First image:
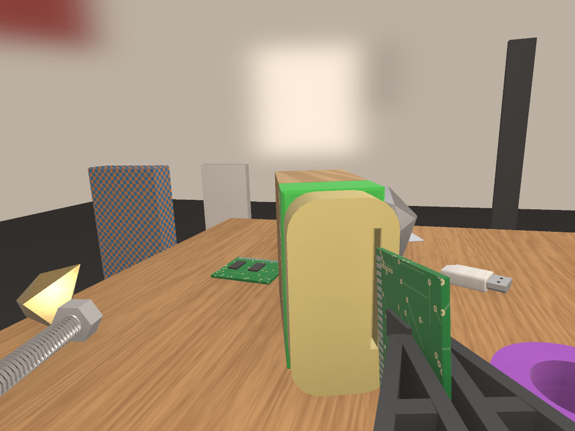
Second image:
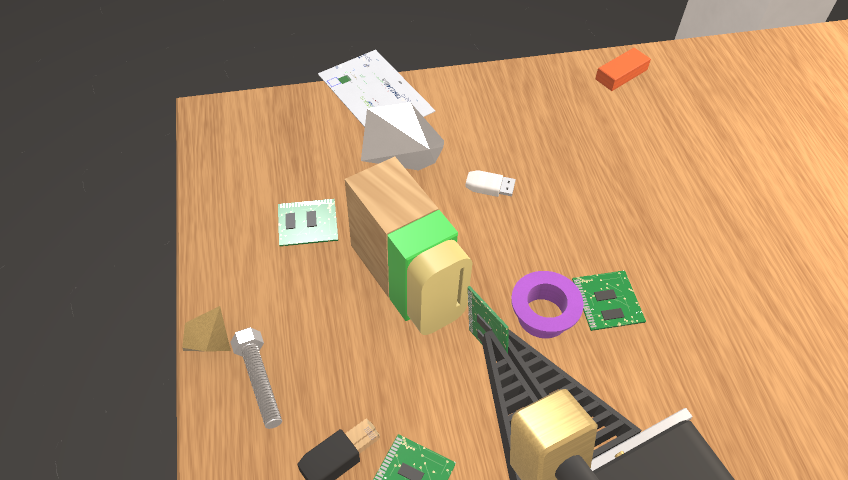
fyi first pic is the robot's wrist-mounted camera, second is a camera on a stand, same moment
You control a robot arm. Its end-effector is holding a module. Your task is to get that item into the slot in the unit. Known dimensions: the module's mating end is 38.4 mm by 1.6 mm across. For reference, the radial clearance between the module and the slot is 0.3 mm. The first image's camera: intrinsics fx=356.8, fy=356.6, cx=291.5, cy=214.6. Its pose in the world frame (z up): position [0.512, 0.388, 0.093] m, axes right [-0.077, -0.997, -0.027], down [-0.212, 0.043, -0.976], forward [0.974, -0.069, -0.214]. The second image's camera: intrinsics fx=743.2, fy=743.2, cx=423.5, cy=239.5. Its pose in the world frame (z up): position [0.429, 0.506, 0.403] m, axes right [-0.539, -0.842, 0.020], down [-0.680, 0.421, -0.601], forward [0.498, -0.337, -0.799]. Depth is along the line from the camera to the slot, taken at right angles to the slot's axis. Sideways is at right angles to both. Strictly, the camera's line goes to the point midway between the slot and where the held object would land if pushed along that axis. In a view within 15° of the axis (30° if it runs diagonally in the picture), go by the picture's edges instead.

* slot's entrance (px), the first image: x=375, y=291
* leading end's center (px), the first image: x=380, y=318
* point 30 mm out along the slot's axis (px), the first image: x=416, y=347
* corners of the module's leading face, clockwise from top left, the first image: x=375, y=248, x=381, y=247, x=385, y=387, x=379, y=387
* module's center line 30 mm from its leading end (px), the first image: x=432, y=373
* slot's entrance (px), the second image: x=460, y=287
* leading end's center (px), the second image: x=469, y=308
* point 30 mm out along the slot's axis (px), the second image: x=490, y=326
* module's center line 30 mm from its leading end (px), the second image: x=501, y=343
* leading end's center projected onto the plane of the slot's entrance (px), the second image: x=456, y=291
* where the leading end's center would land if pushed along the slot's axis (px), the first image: x=366, y=296
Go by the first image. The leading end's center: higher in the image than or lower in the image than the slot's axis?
lower
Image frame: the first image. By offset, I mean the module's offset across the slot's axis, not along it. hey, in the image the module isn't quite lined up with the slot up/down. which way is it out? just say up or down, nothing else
down
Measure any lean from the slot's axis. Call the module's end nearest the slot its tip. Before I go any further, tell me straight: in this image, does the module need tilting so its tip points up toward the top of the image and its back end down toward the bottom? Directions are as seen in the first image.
Yes
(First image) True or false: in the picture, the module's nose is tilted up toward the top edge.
False
